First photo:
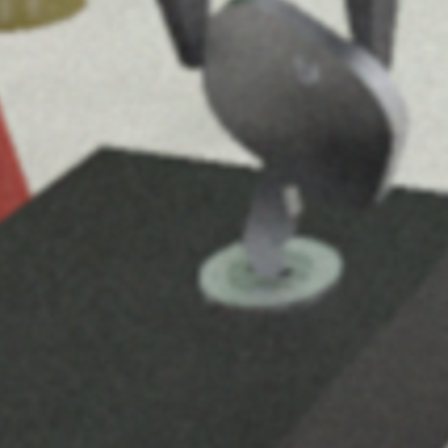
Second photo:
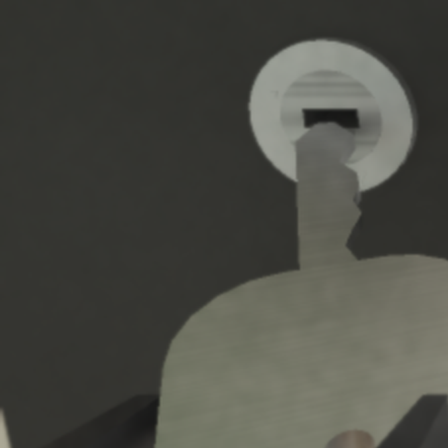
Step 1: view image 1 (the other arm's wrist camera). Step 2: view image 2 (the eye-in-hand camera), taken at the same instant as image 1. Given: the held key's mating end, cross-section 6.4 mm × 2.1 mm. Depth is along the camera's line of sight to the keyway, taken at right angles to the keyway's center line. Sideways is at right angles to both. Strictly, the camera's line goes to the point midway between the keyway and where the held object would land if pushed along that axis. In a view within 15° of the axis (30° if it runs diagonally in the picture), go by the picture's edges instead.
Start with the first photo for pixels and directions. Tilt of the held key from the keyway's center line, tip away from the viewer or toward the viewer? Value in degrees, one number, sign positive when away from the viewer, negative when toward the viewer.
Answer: +31
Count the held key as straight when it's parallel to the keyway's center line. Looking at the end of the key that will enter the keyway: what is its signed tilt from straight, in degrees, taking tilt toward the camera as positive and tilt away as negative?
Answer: -31°
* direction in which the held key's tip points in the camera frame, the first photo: [-0.17, 0.53, 0.83]
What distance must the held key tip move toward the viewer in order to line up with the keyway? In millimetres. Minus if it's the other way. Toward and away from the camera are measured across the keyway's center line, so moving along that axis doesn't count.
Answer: -1
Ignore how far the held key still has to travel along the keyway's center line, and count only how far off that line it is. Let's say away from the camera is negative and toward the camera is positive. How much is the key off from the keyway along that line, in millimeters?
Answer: +1 mm
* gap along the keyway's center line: 1 mm
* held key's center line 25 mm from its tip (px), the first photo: (286, 166)
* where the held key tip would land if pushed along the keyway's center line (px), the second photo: (328, 127)
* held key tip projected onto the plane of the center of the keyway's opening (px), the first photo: (263, 273)
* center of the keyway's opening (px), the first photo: (270, 270)
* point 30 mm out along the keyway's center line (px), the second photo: (166, 227)
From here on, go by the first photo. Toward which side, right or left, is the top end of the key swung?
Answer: right
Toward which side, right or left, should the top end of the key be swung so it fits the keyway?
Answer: left
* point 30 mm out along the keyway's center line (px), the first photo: (245, 71)
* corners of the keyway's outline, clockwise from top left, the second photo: (302, 108), (357, 108), (360, 128), (304, 128)
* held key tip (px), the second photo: (325, 130)
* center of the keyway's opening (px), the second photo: (331, 118)
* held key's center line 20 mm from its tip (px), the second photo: (333, 244)
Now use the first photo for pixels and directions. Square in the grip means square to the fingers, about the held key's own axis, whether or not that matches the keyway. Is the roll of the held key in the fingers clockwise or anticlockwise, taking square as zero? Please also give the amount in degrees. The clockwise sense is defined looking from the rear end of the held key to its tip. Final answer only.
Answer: clockwise, 13°
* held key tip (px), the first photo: (262, 268)
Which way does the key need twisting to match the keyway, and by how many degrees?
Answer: Counterclockwise, 8°
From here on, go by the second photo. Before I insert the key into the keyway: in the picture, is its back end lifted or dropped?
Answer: Dropped
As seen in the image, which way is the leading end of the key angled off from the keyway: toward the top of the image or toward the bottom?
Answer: top
